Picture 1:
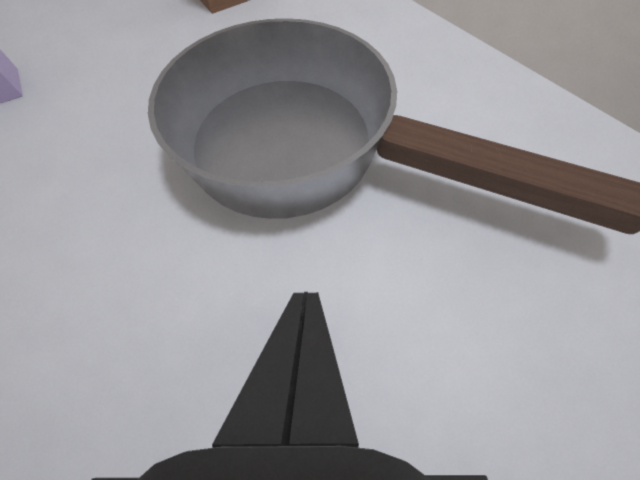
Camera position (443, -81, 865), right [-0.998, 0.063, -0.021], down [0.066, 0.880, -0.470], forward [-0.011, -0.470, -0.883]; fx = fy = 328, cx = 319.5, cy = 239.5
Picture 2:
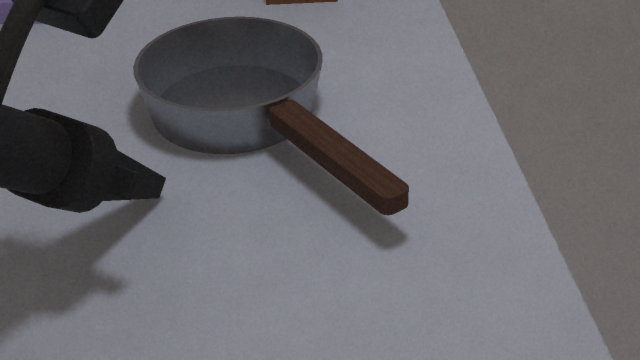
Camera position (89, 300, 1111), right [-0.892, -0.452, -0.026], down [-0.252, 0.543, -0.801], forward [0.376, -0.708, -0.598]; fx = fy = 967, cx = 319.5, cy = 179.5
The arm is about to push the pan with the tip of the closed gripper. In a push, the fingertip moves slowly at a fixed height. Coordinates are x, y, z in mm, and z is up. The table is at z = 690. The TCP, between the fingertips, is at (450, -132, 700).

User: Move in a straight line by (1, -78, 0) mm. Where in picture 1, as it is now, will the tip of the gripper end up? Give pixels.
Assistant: (298, 183)

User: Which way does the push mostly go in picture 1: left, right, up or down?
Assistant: up

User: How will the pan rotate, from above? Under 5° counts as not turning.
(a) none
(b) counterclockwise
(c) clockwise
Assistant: a

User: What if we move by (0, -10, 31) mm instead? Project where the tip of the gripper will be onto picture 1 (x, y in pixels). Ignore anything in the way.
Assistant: (301, 260)

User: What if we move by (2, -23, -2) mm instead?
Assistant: (301, 265)
